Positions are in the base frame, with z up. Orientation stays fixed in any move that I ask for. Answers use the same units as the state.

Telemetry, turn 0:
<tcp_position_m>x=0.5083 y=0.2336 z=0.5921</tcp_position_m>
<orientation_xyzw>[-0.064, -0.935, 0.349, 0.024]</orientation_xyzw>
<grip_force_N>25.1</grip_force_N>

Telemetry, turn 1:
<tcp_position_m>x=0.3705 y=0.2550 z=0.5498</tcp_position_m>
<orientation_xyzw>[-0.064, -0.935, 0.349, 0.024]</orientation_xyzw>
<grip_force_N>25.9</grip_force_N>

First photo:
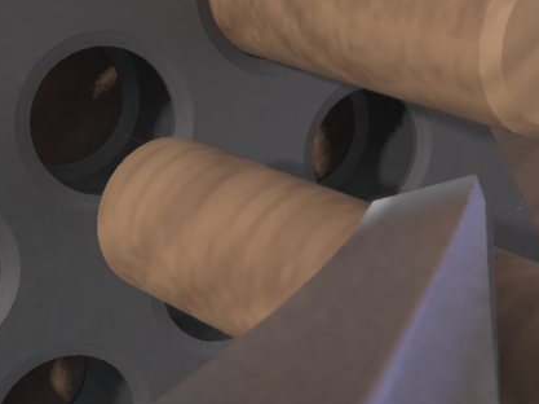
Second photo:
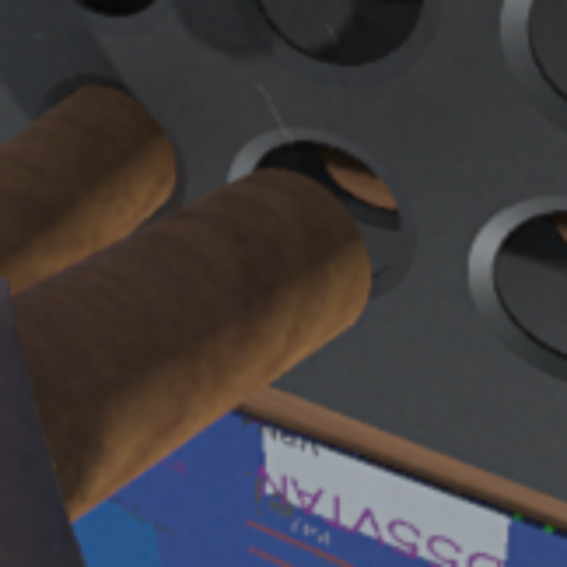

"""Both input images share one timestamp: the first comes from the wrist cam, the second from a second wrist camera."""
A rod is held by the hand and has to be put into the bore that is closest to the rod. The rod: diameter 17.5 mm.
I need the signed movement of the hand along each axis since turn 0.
x=-0.1378 y=0.0214 z=-0.0423
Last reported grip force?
25.9 N
